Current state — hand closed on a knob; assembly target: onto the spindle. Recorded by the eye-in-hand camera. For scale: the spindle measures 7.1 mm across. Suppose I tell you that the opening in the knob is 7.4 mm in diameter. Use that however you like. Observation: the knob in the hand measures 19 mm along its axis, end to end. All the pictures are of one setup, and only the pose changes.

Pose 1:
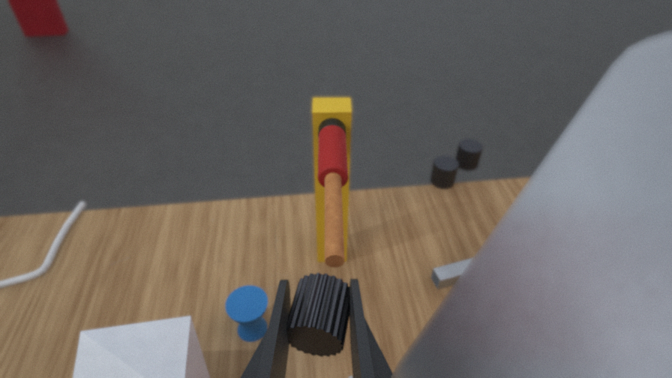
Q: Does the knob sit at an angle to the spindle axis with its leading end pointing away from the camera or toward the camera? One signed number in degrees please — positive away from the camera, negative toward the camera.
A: -2
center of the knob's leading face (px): [325, 289]
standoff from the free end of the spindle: 12 mm

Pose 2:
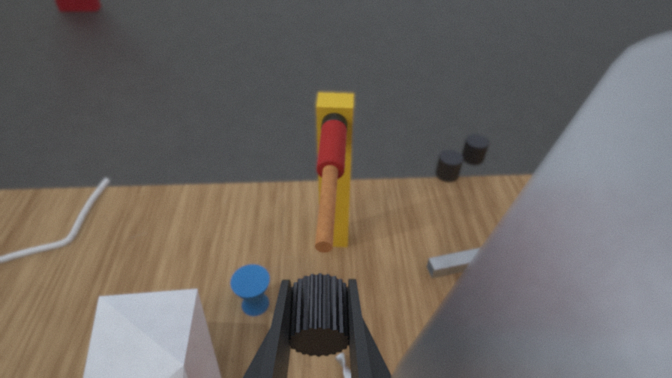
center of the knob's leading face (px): [319, 289]
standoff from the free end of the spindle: 25 mm

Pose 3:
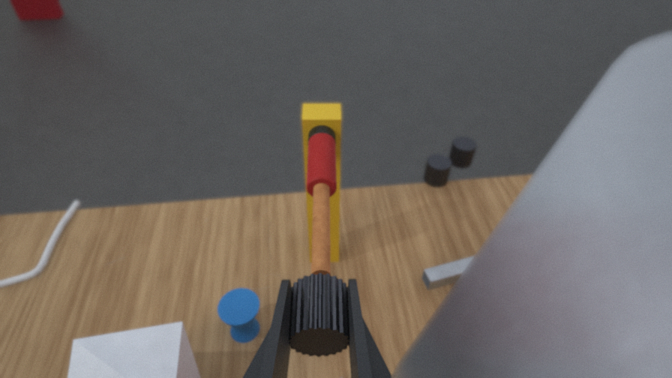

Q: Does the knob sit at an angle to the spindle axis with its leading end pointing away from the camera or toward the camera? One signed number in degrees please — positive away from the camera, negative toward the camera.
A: 0
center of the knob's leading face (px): [319, 289]
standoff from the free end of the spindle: 9 mm
